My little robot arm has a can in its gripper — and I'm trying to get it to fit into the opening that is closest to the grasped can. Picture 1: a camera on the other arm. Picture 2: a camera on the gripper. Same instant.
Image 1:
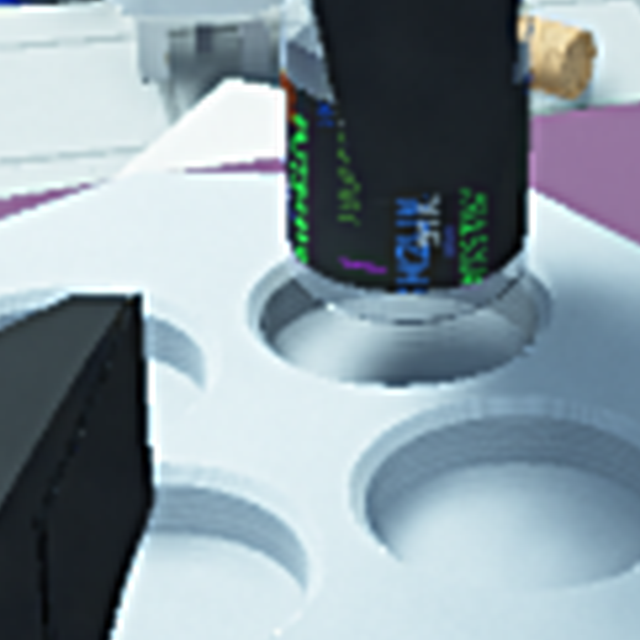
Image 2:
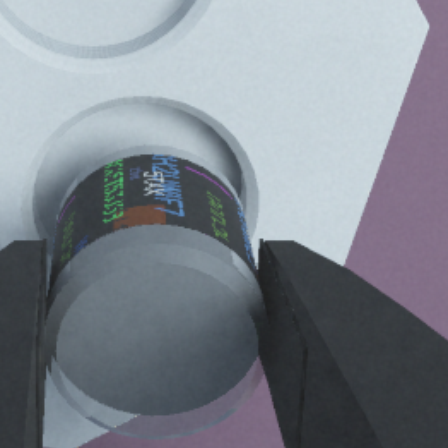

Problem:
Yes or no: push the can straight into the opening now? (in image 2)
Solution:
Yes. It's lined up and straight, so slide it straight in.
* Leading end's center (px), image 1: (407, 269)
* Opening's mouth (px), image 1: (399, 306)
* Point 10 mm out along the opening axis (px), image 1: (398, 243)
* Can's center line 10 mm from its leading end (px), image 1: (407, 207)
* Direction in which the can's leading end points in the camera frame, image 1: [-0.03, 0.86, 0.52]
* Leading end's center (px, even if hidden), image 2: (149, 228)
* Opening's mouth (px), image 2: (139, 209)
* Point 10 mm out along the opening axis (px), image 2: (142, 233)
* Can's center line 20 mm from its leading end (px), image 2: (152, 282)
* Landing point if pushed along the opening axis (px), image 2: (148, 216)
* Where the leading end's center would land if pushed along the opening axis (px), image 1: (407, 299)

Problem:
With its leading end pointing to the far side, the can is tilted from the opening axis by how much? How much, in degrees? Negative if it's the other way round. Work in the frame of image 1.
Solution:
+1

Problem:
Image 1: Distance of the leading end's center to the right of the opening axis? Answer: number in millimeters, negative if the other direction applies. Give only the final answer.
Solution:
+1

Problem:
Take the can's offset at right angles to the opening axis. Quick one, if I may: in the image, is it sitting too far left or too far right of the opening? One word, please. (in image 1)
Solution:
right
